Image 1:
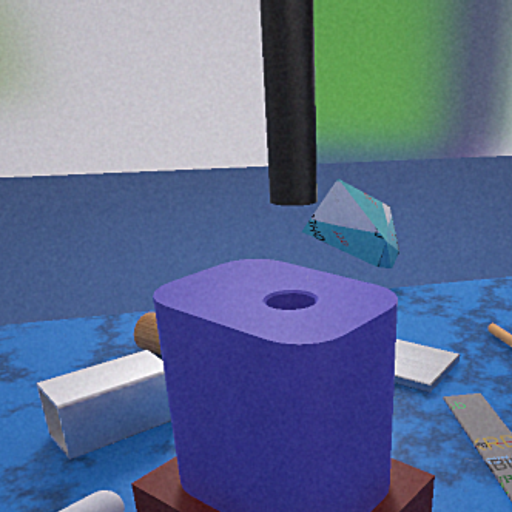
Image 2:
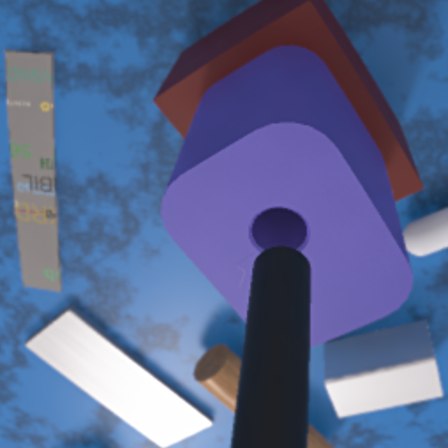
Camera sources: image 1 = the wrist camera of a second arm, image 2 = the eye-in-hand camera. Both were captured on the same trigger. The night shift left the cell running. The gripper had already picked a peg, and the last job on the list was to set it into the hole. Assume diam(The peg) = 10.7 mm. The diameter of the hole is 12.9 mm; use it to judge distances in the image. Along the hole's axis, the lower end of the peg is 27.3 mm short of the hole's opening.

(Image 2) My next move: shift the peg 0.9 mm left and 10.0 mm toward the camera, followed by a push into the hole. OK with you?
Not yet. That move goes the wrong way. Tilt the peg's rear end 3 deg toward the camera, pivoting on its leading end. Shift the peg 0.9 mm left and 10.0 mm away from the camera. Then push it straight in.
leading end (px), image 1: (293, 201)
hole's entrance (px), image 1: (290, 299)
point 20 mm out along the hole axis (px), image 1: (287, 222)
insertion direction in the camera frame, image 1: [-0.01, 0.89, 0.46]
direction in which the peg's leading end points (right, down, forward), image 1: [0.00, 0.91, 0.42]
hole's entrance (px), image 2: (279, 232)
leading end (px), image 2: (281, 269)
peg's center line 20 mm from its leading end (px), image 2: (276, 349)
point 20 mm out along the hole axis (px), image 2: (276, 286)
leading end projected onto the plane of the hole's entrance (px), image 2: (284, 195)
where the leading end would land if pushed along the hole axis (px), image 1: (297, 313)
